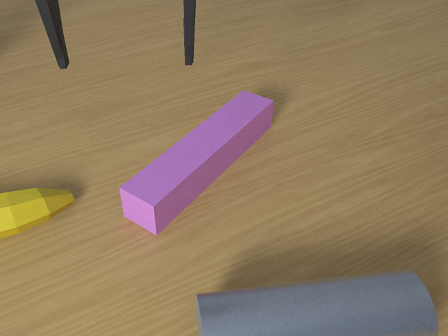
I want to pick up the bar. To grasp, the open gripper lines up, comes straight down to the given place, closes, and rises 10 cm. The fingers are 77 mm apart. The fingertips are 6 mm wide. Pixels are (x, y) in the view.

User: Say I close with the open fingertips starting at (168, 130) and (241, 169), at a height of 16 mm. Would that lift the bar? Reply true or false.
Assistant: true
